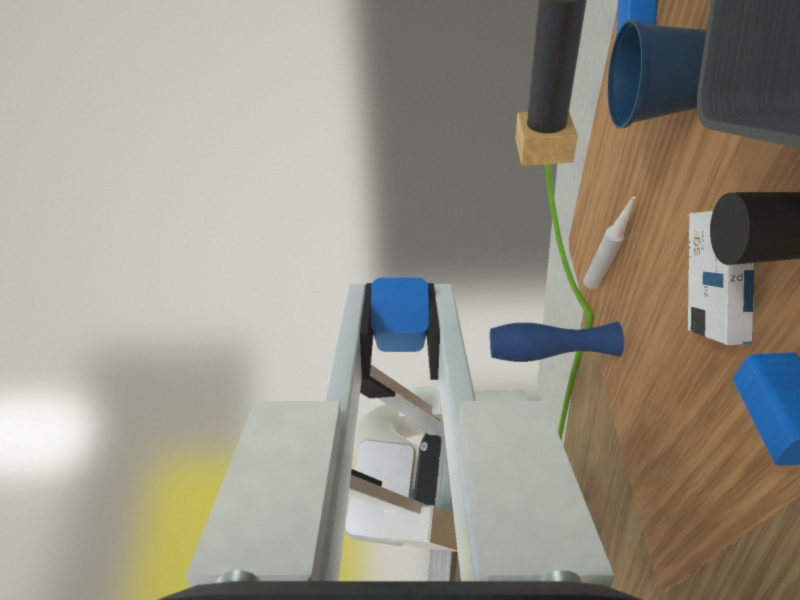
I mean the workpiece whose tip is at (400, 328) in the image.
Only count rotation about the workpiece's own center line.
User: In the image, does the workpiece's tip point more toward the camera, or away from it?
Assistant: Away
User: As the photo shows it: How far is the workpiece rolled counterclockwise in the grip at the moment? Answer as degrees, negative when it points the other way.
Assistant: 0
